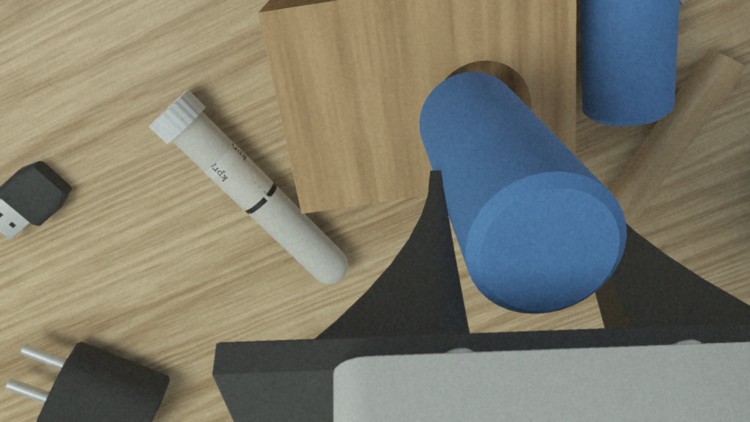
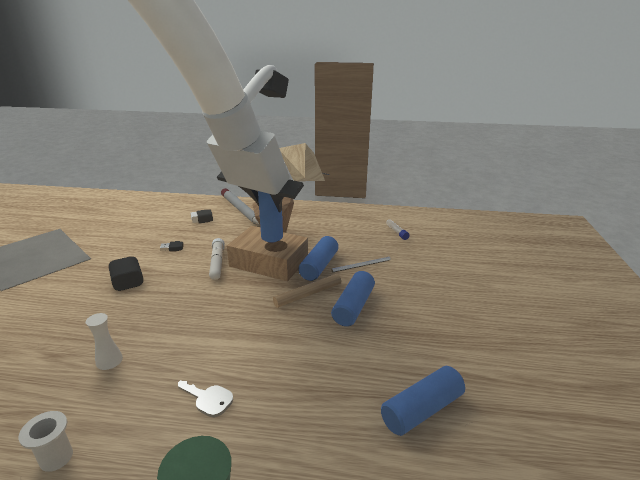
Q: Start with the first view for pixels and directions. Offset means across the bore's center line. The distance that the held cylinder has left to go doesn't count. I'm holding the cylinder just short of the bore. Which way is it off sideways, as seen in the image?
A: Left.
